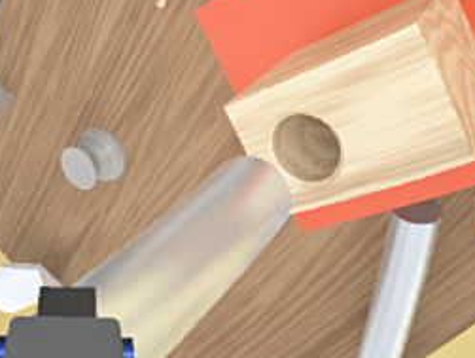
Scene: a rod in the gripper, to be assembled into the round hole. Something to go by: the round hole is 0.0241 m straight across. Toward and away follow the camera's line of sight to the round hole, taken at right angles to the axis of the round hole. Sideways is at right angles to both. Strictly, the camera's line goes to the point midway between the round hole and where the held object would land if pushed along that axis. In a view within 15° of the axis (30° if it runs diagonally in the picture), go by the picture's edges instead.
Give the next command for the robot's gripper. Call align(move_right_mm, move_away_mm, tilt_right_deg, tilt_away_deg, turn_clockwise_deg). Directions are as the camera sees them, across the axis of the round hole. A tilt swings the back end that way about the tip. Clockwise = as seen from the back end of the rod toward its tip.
align(2.2, 2.1, 0, 4, 0)
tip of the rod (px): x=251, y=195
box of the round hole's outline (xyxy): [269, 116, 338, 184]
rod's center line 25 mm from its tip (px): x=207, y=239
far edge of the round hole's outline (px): x=282, y=173
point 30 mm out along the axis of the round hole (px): x=260, y=196
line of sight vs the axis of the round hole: 35°
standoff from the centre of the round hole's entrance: 34.6 mm
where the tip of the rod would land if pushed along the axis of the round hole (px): x=302, y=142
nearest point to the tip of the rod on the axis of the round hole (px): x=253, y=204
